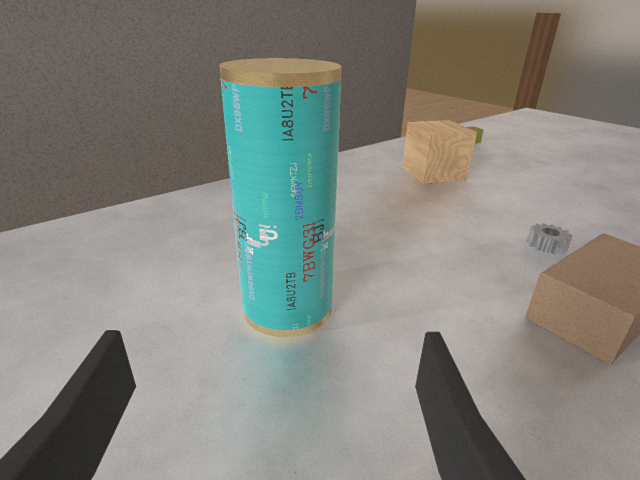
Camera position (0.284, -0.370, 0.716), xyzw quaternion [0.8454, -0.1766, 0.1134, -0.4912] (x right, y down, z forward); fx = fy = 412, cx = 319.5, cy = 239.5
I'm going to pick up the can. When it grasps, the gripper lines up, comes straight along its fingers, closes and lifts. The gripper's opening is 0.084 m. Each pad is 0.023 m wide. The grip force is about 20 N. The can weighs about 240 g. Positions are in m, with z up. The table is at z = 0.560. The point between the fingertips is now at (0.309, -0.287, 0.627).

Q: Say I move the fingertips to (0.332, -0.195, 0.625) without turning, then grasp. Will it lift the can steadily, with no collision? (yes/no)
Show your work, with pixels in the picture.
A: Open fingertips: (172, 221) and (345, 223)
Their height above the table: 0.065 m
Way in: clear.
The fingers overlap it by 0.010 m from their tips.
They only catch its edge, so the first finger pushes it aside.
Answer: no
